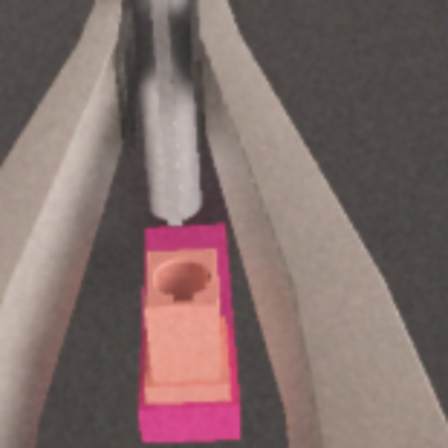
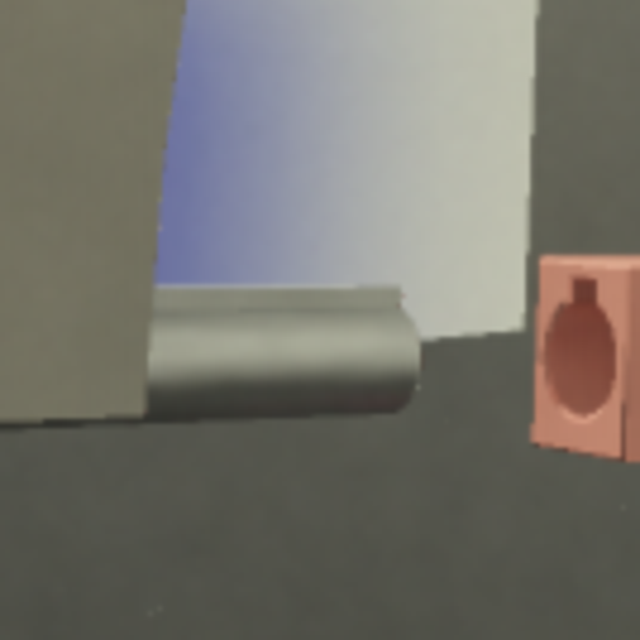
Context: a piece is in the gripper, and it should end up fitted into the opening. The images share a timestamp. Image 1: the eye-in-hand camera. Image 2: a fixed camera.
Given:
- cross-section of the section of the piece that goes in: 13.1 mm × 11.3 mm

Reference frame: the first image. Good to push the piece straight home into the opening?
Yes. It's lined up and straight, so push it straight in.
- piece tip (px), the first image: (175, 206)
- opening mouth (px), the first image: (181, 277)
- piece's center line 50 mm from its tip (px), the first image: (160, 3)
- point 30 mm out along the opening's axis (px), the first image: (174, 178)
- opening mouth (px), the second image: (579, 358)
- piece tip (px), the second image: (395, 358)
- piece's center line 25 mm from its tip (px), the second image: (166, 365)
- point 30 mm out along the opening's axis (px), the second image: (329, 364)
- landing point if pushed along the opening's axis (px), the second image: (580, 353)
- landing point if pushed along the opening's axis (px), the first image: (180, 278)
